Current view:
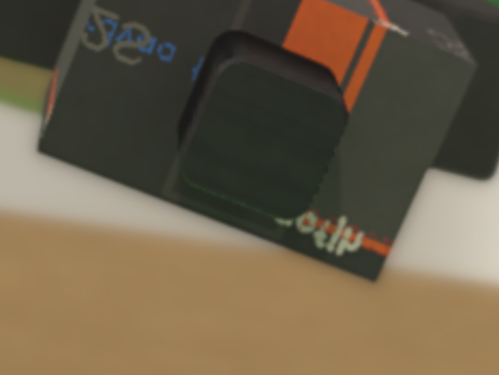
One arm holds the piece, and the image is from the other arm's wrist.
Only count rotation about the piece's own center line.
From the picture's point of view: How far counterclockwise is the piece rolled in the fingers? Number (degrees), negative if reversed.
-6

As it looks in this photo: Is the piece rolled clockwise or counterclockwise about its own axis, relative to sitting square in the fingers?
Clockwise

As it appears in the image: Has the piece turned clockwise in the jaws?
Yes

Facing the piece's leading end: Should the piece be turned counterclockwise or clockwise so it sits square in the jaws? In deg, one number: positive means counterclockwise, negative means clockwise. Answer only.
6
